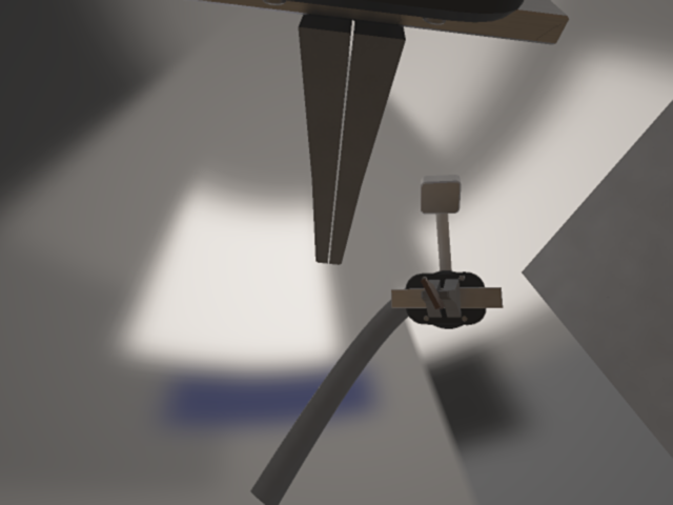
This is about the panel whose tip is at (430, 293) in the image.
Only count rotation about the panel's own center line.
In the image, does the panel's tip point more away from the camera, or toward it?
Toward

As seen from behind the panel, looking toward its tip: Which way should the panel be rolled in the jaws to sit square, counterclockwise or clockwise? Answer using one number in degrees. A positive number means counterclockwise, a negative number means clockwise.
25
